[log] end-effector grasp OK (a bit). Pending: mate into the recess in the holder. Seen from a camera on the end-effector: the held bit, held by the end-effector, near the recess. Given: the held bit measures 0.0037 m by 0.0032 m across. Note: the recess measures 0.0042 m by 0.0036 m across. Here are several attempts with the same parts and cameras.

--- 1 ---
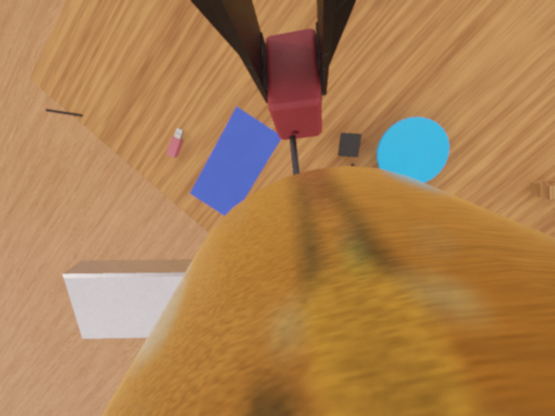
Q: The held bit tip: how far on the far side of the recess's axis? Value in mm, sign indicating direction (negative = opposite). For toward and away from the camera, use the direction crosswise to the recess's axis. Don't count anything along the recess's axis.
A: 3.1
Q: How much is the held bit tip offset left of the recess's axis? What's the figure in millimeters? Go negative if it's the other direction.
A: 1.6
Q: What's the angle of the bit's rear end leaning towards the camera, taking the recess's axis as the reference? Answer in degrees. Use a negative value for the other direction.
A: 5.2
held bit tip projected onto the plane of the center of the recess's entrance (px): (292, 135)

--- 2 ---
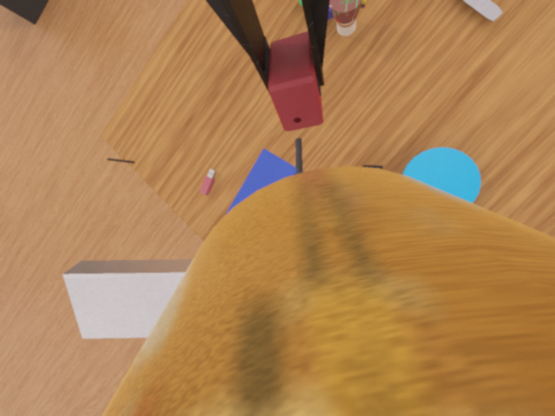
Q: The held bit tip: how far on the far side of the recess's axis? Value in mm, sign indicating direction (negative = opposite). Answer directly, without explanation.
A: 1.8
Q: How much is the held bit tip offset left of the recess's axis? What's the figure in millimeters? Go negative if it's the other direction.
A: -0.3
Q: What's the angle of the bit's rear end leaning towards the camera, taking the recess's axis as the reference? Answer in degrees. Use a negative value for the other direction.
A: -2.7
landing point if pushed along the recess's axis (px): (298, 123)

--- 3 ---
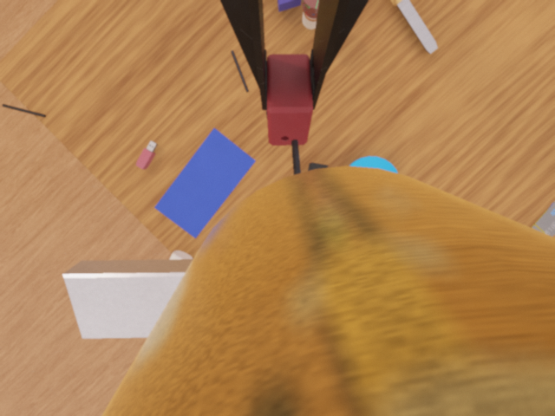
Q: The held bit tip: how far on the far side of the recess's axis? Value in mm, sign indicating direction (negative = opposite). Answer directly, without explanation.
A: -6.0
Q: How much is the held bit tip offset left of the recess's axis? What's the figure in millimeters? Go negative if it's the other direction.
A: -5.0
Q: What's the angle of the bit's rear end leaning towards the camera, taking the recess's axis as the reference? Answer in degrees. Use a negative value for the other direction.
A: 6.4
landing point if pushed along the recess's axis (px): (294, 131)
